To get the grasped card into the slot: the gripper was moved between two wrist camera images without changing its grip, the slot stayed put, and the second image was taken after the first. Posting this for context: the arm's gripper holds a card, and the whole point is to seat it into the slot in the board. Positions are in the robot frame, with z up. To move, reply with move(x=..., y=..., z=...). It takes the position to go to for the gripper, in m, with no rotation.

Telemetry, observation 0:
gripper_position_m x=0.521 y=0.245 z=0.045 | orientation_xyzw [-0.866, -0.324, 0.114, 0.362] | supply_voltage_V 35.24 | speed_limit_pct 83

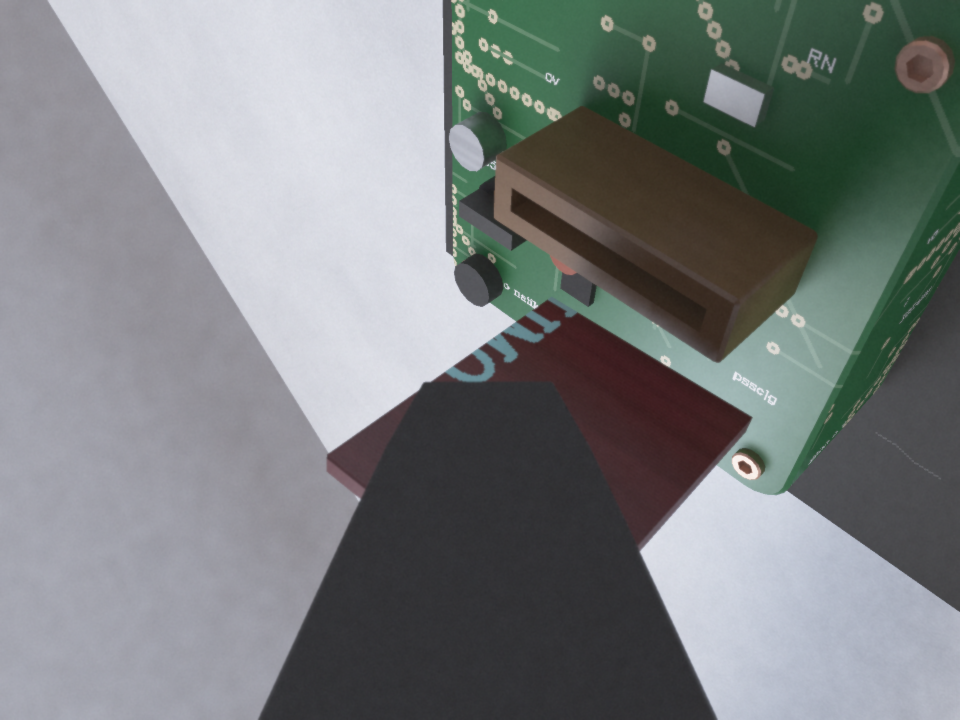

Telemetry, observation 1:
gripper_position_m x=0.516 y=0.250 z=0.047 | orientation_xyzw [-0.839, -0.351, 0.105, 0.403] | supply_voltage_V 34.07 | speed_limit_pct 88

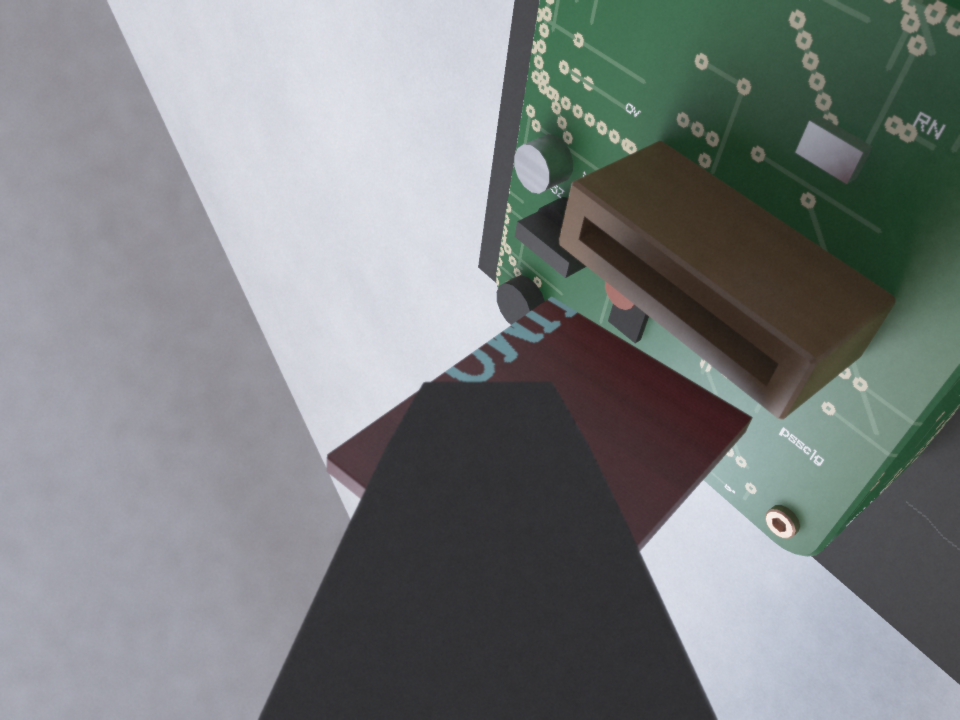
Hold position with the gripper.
move(x=0.516, y=0.250, z=0.047)
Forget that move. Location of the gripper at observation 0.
x=0.521 y=0.245 z=0.045
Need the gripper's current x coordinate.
0.516
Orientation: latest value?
[-0.839, -0.351, 0.105, 0.403]
